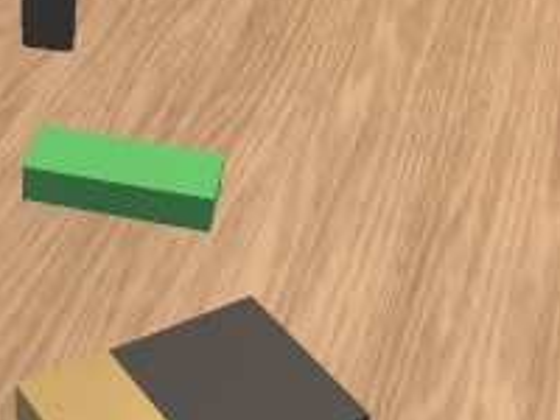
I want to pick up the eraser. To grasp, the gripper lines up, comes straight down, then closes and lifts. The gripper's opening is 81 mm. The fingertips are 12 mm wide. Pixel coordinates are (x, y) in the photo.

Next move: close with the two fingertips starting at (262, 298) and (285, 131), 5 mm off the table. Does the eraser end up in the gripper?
No
